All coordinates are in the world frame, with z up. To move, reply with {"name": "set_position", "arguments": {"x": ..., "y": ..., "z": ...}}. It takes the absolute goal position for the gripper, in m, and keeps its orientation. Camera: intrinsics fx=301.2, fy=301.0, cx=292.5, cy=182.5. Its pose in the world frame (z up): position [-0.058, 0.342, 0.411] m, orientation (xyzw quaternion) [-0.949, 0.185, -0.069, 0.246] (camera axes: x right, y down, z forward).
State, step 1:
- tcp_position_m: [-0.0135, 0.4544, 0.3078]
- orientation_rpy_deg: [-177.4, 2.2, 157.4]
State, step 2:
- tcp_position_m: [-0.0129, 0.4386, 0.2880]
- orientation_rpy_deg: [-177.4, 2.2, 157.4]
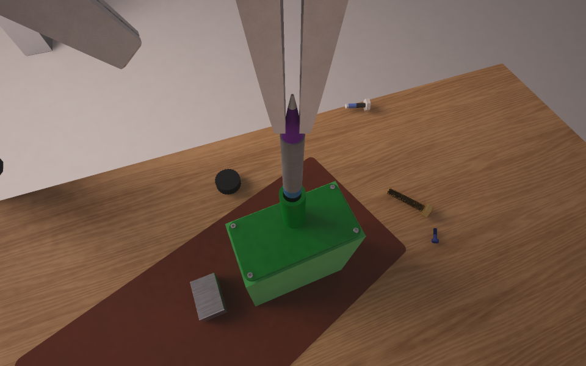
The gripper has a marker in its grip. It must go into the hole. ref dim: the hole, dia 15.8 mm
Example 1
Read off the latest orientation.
[-177.4, 2.2, 157.4]
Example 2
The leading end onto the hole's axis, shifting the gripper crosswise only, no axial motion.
{"name": "set_position", "arguments": {"x": -0.0124, "y": 0.4412, "z": 0.2880}}
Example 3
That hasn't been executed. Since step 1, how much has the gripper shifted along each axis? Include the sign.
[0.0006, -0.0158, -0.0198]
